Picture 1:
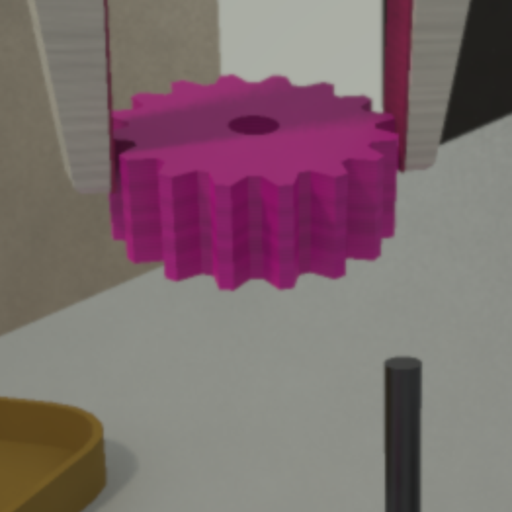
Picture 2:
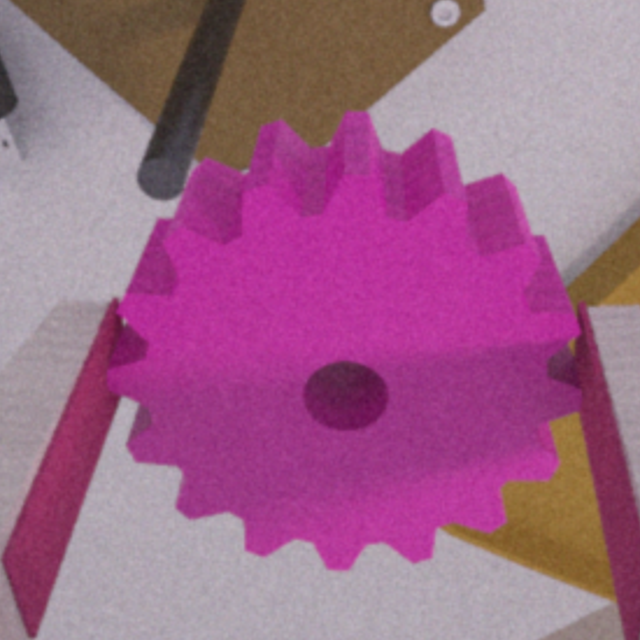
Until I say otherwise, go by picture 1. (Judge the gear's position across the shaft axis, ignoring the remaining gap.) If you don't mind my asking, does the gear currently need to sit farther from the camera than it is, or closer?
farther
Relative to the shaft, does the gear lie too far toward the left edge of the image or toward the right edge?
It lies too far toward the left edge.
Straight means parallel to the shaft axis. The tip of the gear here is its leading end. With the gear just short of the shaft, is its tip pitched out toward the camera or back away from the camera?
Back away from the camera
